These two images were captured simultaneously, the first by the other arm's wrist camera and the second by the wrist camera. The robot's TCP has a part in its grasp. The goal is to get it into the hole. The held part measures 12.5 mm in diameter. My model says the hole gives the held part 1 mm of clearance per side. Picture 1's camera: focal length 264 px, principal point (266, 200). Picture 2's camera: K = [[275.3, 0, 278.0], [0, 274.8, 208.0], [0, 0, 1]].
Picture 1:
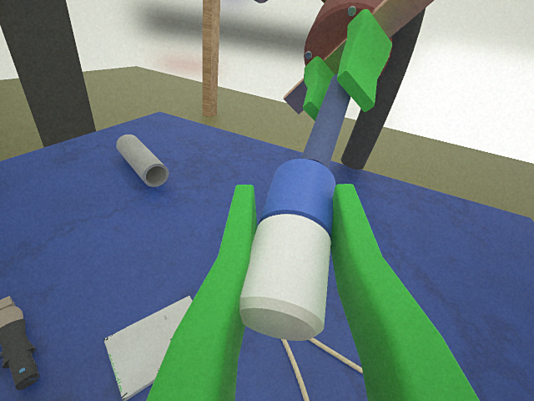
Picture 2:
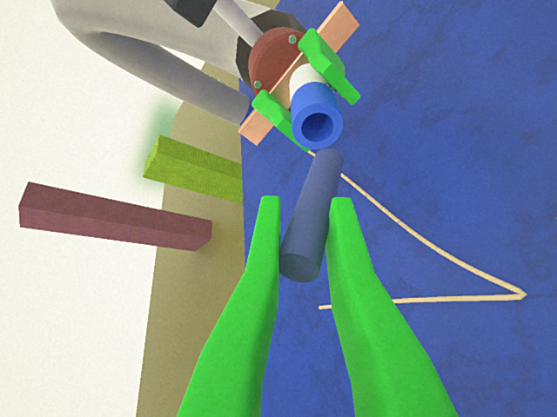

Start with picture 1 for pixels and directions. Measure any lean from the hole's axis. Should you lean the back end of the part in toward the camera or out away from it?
away
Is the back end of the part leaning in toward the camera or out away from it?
toward
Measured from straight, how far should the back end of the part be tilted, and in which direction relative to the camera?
15°, away from the camera
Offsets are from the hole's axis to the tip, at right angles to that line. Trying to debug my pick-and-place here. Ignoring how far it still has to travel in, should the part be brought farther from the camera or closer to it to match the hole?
Closer
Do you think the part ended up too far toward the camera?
No
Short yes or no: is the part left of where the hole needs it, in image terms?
No
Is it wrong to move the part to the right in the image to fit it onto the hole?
Yes
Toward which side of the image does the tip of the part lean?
Left
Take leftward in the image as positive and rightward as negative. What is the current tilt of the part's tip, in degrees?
7°
